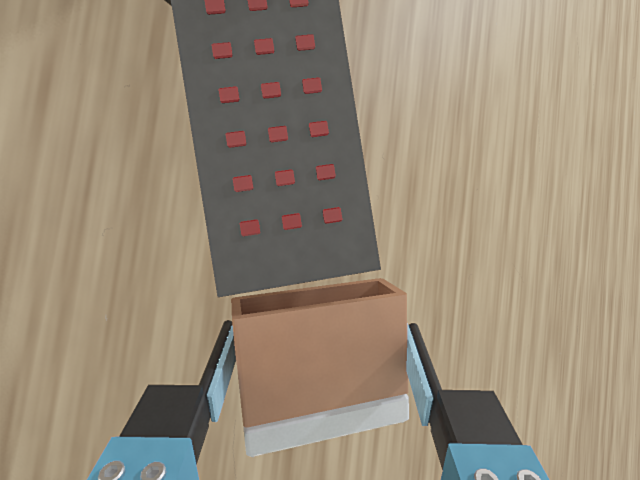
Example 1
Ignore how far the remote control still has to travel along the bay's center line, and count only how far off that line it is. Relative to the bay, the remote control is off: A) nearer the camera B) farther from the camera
A
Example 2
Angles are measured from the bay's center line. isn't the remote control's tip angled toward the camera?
yes
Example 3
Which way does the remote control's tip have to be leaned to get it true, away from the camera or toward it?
Away
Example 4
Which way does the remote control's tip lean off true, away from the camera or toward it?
Toward
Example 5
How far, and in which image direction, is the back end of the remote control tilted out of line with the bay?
5° to the left
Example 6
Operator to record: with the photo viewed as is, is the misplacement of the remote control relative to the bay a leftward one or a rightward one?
Leftward
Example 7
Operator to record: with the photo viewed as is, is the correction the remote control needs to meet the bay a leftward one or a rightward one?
Rightward
